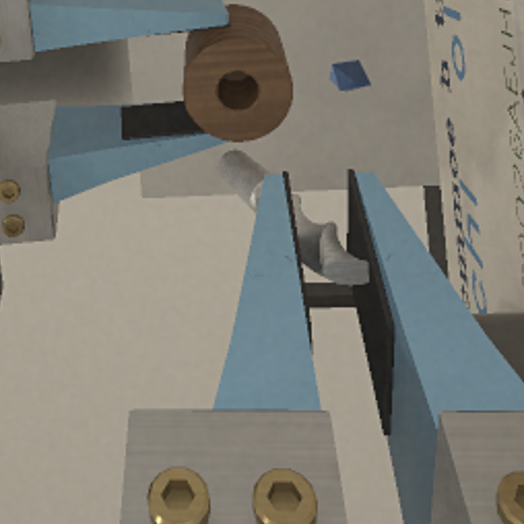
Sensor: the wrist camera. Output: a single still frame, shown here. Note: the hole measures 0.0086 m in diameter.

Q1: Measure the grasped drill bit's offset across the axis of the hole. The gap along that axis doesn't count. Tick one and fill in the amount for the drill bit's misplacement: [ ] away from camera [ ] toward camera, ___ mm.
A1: Away from camera, 11.7 mm
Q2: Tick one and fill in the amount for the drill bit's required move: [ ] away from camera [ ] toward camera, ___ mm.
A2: Toward camera, 11.7 mm
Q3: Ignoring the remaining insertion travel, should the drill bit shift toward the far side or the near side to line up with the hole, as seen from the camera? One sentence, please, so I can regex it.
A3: It should shift toward the near side.
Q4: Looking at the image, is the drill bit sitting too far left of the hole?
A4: Yes
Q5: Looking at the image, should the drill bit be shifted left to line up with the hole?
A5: No
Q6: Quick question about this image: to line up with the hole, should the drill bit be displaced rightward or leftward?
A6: It should be displaced rightward.
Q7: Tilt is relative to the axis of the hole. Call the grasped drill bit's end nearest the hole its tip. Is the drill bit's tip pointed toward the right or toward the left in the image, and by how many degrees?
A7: Toward the left, 11.1°
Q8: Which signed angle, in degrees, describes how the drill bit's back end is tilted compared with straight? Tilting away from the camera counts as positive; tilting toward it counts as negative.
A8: -16.4°
